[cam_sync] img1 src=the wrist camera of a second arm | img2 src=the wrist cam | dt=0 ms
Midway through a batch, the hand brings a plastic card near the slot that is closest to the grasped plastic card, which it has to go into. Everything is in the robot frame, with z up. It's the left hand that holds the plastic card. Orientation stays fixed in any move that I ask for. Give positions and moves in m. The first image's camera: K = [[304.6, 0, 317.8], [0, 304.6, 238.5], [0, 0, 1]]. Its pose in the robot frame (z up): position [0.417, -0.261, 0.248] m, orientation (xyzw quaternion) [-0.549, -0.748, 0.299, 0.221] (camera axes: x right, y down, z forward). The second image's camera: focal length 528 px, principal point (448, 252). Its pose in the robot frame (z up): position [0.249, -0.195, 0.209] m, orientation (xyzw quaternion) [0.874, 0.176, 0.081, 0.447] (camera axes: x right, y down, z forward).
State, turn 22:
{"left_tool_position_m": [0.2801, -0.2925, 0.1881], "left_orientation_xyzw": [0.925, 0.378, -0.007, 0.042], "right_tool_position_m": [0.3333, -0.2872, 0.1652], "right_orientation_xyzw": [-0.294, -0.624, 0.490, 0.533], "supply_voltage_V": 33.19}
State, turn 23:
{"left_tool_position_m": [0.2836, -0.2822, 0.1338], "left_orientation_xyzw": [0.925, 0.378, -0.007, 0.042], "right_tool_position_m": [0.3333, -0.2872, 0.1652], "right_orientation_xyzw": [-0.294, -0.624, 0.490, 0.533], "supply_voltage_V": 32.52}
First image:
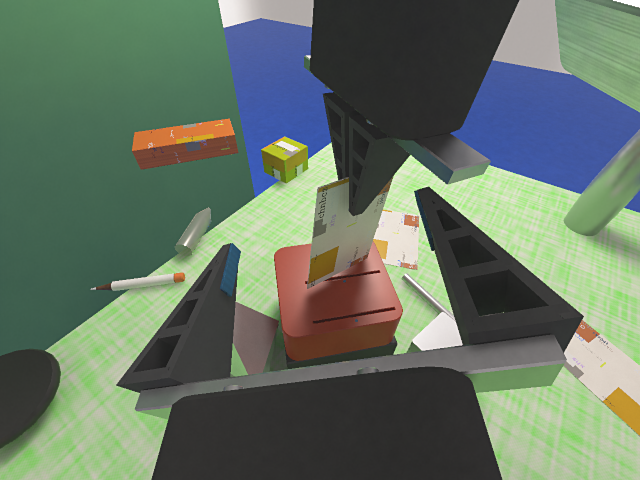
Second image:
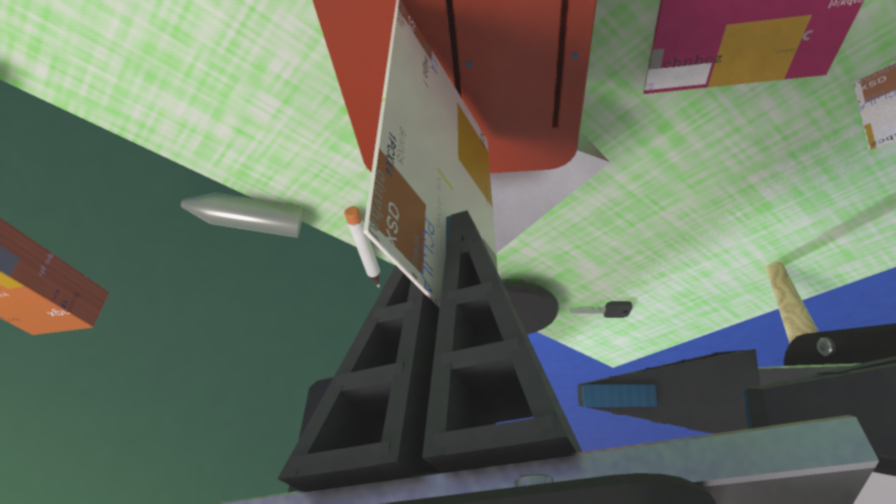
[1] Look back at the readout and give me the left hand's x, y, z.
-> [0.2836, -0.2822, 0.1338]
